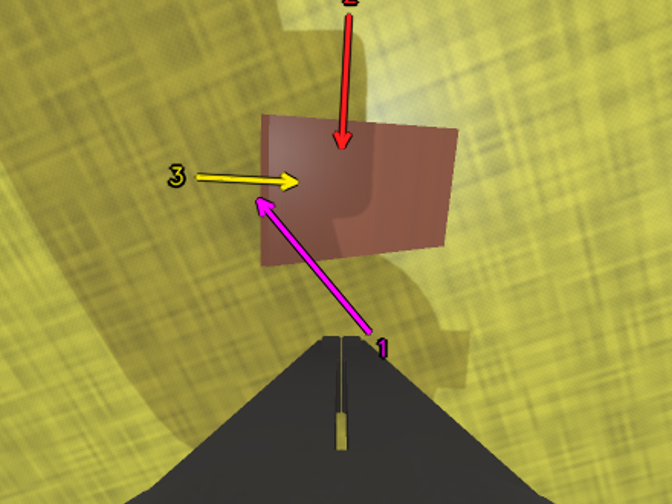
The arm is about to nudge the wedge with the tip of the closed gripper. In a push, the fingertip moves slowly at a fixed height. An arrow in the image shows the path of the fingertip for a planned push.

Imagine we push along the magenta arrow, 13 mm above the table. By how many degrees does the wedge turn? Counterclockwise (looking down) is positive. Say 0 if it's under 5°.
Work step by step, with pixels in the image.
The push goes from [368, 332] to [259, 200].
In the image, it goes mostly up.
The center of mass is at [340, 187].
The push's line passes left of the center of mass.
Pushing up, left of the center of mass, turns it clockwise.
Answer: -38
